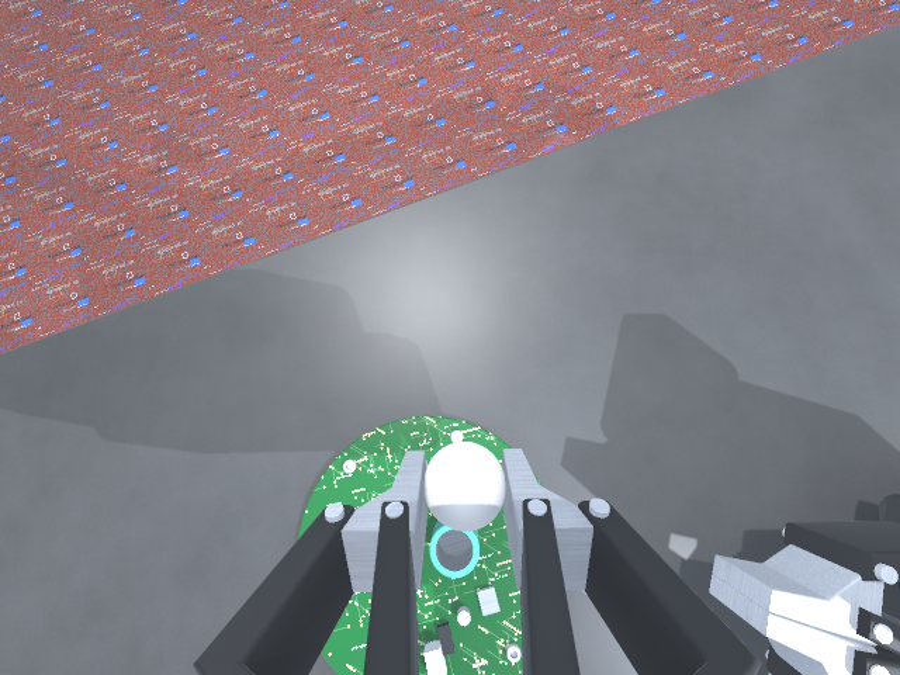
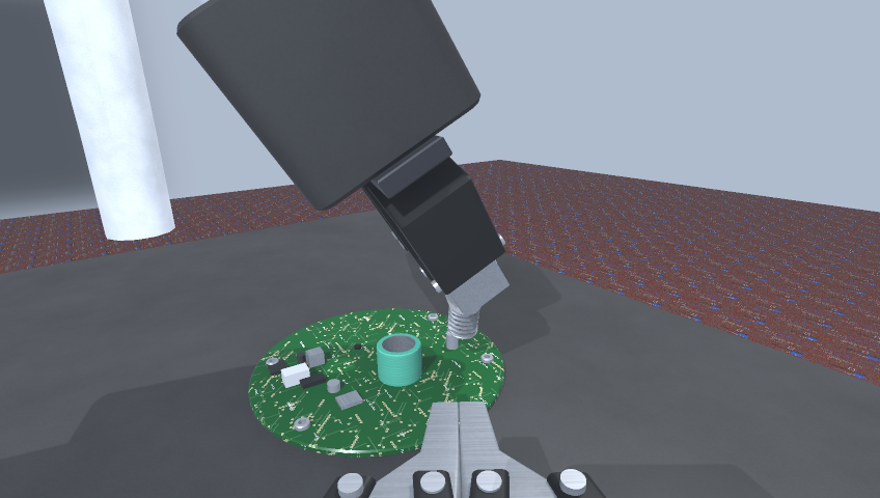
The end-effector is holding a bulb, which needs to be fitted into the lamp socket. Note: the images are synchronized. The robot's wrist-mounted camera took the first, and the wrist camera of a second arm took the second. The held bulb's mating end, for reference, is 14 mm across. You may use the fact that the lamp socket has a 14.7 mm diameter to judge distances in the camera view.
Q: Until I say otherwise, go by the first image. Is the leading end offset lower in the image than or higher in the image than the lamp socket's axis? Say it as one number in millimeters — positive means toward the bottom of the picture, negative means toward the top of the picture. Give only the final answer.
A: -29.3
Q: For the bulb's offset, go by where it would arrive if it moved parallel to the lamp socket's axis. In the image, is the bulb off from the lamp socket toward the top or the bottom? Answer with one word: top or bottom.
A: top
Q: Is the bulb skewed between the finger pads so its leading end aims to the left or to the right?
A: left
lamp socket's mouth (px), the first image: (454, 550)
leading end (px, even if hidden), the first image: (452, 470)
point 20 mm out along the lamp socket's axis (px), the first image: (453, 574)
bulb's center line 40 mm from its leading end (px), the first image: (470, 490)
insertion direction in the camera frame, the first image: [0.04, 0.21, 0.98]
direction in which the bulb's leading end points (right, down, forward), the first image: [-0.13, 0.23, 0.96]
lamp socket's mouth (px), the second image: (398, 343)
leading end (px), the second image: (462, 330)
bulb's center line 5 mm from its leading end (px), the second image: (463, 321)
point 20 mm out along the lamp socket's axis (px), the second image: (397, 301)
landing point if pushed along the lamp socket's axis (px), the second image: (462, 333)
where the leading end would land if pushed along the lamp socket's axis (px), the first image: (452, 469)
